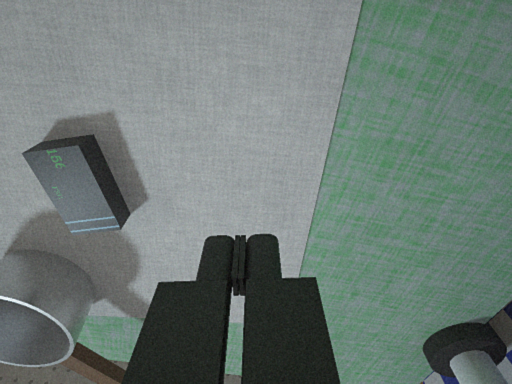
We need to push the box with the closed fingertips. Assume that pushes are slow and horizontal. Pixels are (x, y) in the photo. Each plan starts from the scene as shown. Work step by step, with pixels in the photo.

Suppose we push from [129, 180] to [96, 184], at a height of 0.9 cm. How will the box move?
Center of mass: [82, 187]
The line of the push goes through the center of mass.
That leaves almost no lever to turn it.
Answer: It slides along with almost no turn.

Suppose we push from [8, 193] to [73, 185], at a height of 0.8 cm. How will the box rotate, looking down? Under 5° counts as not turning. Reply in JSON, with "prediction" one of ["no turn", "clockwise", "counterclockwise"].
Center of mass: [82, 187]
Looking along the push, its line passes 0.1 cm left of the center of mass.
That leaves almost no lever to turn it.
Answer: {"prediction": "no turn"}
